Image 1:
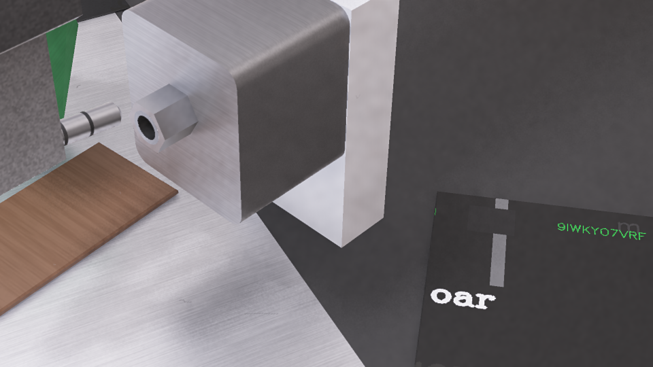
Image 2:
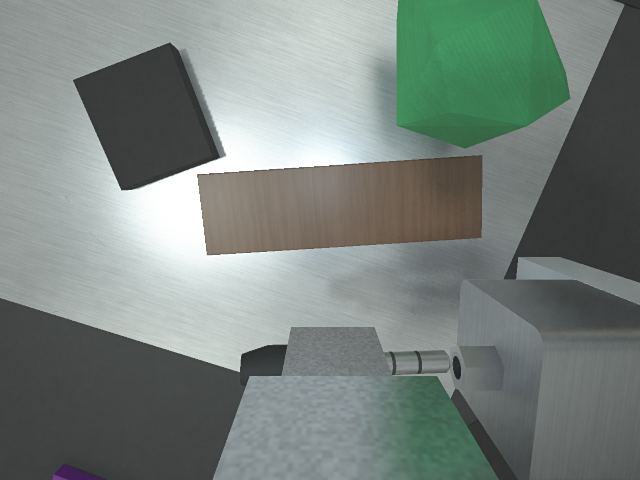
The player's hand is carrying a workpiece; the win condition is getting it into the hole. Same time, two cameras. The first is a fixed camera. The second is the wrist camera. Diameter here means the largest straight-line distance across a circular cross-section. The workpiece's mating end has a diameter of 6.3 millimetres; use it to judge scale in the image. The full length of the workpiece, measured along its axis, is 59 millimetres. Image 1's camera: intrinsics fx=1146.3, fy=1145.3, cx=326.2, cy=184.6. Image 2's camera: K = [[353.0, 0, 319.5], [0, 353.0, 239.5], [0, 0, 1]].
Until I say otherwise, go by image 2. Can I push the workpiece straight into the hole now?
No. Tilt the workpiece's rear end 2 deg toward the top of the picture and 8 deg to the far side, pivoting on its leading end. Move the workpiece 1.8 mm toward the bottom of the picture and 6.6 mm to the far side. Then guide it straight in.
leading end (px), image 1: (116, 112)
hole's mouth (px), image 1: (146, 127)
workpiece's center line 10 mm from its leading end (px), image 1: (83, 124)
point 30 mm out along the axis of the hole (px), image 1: (48, 182)
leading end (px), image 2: (446, 361)
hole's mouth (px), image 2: (456, 367)
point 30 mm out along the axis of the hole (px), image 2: (359, 367)
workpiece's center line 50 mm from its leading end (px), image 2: (273, 367)
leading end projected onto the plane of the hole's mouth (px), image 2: (464, 361)
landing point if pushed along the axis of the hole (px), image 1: (132, 104)

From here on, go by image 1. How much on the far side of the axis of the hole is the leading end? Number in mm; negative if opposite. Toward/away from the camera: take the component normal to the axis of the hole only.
0.2

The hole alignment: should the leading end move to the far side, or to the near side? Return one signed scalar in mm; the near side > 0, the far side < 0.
0.2

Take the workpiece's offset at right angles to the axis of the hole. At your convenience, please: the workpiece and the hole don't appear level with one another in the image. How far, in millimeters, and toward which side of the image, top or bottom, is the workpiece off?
Toward the top, 6.9 mm

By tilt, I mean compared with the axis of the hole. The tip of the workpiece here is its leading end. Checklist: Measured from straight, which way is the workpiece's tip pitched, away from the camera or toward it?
The tip is pitched 4° away from the camera.
